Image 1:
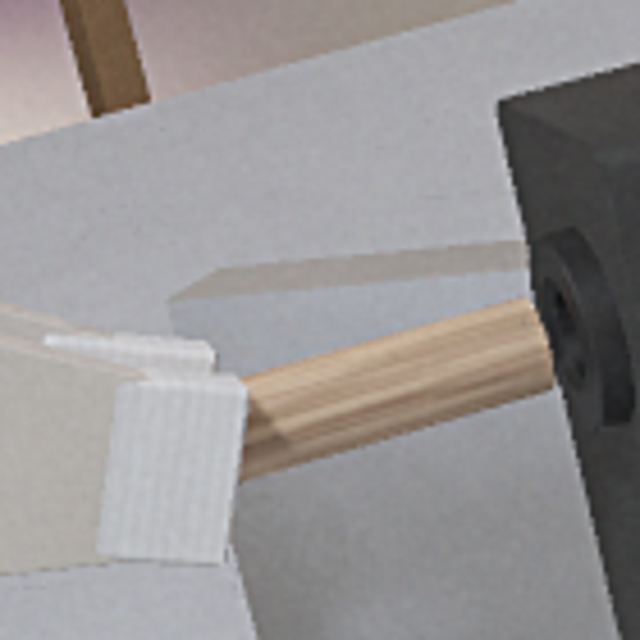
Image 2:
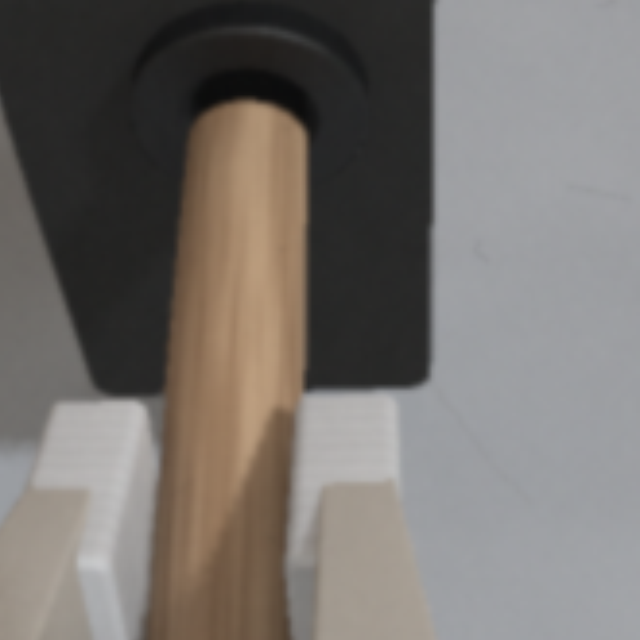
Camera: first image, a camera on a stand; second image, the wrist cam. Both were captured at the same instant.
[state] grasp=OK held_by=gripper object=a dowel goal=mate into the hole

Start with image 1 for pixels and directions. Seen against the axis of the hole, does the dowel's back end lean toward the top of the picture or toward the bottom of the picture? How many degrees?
0°
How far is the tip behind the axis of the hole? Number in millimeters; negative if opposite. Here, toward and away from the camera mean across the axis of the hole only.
-0.1
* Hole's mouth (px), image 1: (563, 335)
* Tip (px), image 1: (537, 343)
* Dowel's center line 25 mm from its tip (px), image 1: (311, 409)
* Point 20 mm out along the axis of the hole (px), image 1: (385, 387)
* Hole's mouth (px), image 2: (248, 121)
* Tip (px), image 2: (247, 144)
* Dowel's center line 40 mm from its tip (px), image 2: (227, 543)
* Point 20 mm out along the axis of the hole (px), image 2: (238, 291)
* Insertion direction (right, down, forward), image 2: [-0.01, -0.76, 0.65]
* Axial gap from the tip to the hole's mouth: 3.1 mm
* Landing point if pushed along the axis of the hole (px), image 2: (249, 121)
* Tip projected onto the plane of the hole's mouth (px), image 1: (563, 335)
